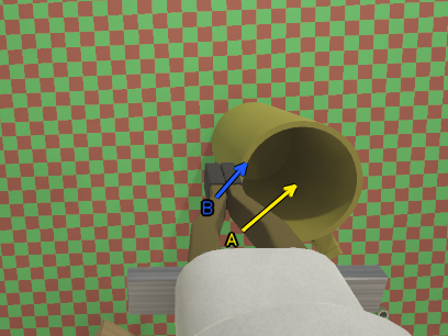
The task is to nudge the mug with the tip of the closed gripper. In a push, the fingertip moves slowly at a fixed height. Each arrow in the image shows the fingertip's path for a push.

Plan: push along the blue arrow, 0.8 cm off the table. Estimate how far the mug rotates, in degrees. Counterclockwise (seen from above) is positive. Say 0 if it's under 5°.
0
